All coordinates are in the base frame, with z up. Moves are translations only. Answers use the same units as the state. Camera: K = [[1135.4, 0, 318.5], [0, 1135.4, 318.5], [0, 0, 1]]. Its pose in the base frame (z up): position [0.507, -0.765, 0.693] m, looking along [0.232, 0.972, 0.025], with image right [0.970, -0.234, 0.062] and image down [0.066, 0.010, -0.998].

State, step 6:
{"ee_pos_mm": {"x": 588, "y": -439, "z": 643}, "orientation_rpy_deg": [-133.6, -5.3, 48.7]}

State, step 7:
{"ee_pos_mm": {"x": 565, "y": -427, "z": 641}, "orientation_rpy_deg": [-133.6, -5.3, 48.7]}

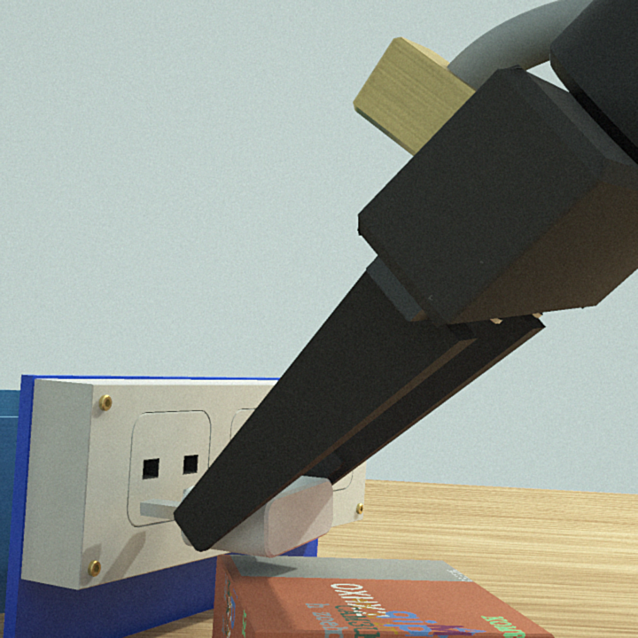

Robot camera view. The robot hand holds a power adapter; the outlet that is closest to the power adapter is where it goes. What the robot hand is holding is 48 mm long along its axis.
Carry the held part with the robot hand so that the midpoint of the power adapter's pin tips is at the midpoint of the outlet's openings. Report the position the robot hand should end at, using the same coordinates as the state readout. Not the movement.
{"x": 567, "y": -415, "z": 650}
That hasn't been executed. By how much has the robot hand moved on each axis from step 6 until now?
{"x": -23, "y": 12, "z": -2}
